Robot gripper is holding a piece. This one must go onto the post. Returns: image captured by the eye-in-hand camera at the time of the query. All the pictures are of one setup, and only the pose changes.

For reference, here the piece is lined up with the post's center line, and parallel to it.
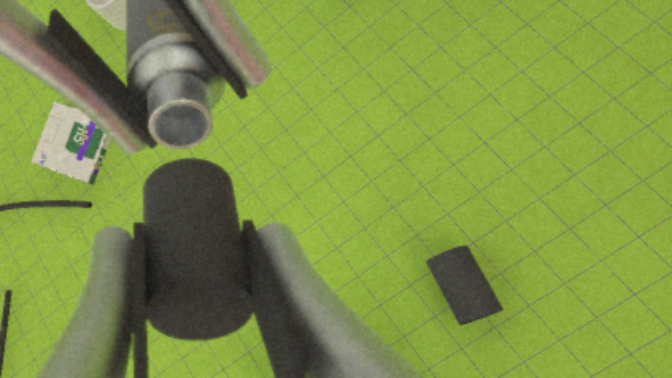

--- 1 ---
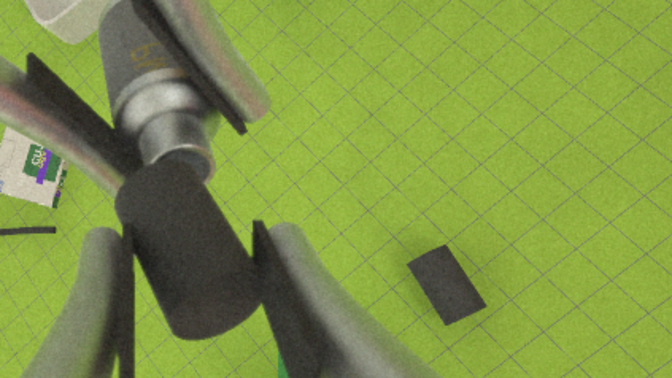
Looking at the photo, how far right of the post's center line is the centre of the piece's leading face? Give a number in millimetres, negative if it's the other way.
-6.2

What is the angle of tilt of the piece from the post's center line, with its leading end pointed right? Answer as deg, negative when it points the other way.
-12
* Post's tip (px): (181, 172)

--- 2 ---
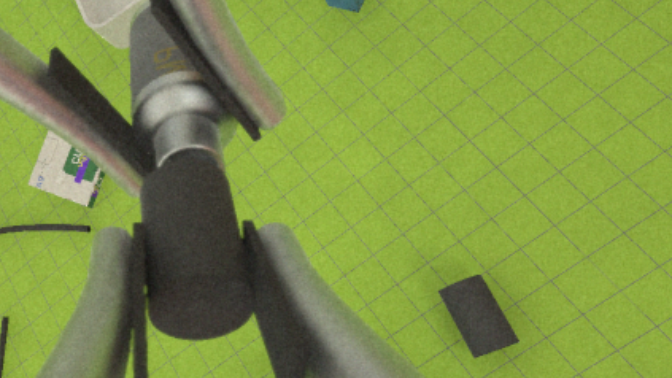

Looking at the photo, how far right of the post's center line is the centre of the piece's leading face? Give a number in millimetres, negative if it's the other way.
-2.0

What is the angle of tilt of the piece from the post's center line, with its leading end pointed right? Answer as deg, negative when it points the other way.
-1
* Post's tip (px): (191, 172)

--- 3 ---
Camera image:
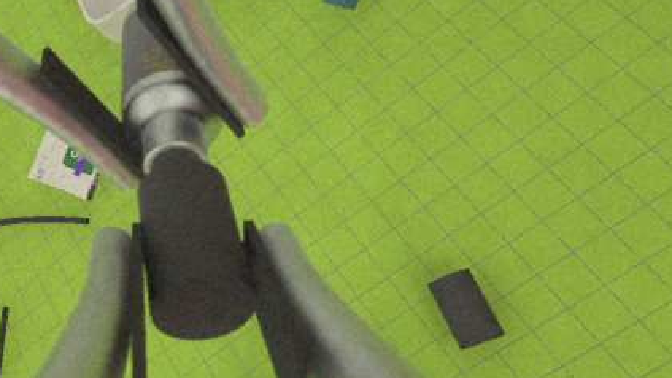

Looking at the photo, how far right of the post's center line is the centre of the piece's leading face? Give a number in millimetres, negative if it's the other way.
+0.6

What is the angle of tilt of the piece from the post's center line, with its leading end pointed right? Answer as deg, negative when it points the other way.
-4
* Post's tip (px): (176, 168)

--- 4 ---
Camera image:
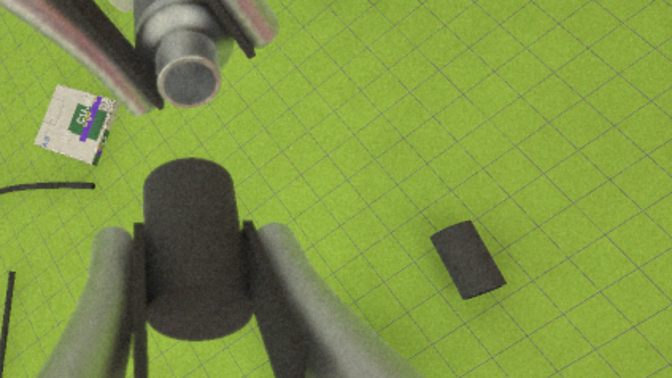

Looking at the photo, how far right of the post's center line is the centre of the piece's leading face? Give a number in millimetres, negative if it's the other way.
-3.0

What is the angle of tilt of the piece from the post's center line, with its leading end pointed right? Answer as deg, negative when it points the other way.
0
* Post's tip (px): (189, 83)

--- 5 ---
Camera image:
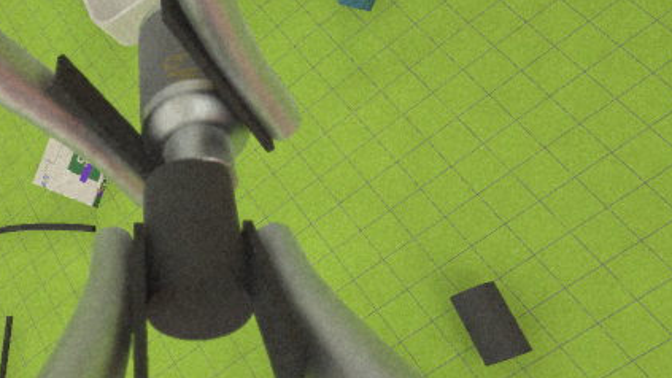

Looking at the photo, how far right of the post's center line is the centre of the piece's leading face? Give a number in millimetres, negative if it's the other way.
-3.3

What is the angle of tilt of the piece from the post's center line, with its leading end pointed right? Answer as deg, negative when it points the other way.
0
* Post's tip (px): (202, 185)

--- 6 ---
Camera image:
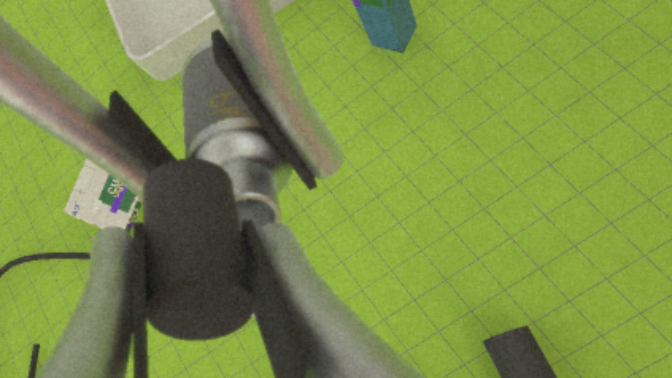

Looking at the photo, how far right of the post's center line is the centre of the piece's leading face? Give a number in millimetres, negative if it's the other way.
-12.0

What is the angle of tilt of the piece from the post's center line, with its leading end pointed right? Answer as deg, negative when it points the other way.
-2
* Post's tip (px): (246, 219)

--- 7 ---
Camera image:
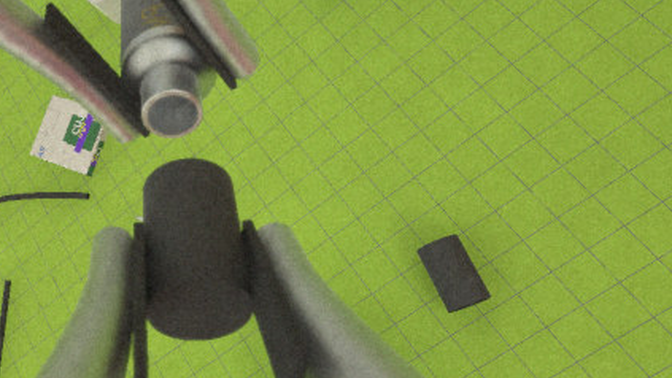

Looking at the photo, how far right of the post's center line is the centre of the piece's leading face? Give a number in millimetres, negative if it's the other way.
+1.8

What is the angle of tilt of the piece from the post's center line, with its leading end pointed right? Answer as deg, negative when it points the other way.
0
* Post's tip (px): (172, 115)
